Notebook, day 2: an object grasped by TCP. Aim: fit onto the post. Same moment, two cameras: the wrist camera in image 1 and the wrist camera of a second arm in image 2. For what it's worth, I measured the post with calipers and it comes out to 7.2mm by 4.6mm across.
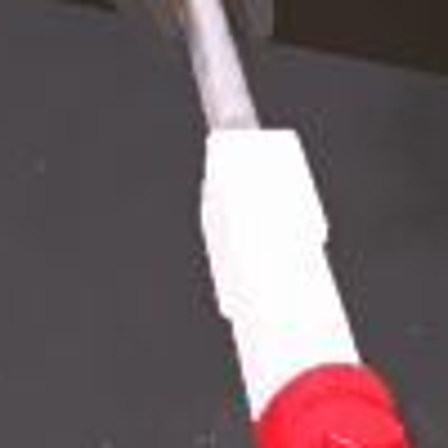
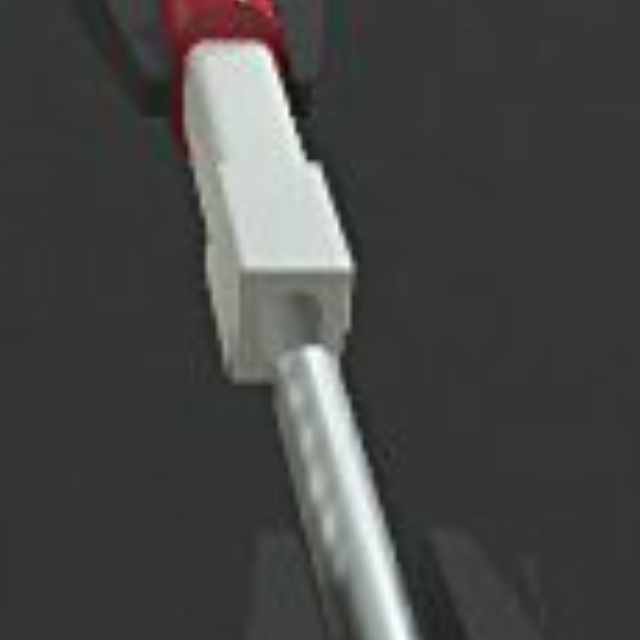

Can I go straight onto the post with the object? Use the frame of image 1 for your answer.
Yes. It's lined up and straight, so slide it straight on.
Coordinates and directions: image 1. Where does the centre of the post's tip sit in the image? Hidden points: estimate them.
(237, 141)
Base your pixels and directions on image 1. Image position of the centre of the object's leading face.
(247, 176)
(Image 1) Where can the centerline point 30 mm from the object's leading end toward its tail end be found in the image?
(305, 390)
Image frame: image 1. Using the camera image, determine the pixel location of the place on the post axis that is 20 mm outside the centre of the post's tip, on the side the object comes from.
(271, 264)
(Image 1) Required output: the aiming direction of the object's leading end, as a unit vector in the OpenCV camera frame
[-0.04, -0.47, 0.88]
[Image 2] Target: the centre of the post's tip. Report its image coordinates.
(305, 383)
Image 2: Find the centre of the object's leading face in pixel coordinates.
(290, 328)
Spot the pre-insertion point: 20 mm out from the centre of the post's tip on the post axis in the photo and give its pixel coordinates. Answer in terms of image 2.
(262, 225)
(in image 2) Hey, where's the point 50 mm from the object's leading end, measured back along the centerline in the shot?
(208, 18)
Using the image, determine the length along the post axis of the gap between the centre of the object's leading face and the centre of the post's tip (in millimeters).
6.3 mm
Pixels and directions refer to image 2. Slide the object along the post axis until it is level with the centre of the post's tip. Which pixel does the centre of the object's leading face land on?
(305, 382)
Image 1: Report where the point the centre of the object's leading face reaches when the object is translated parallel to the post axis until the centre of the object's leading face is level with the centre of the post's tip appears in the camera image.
(237, 141)
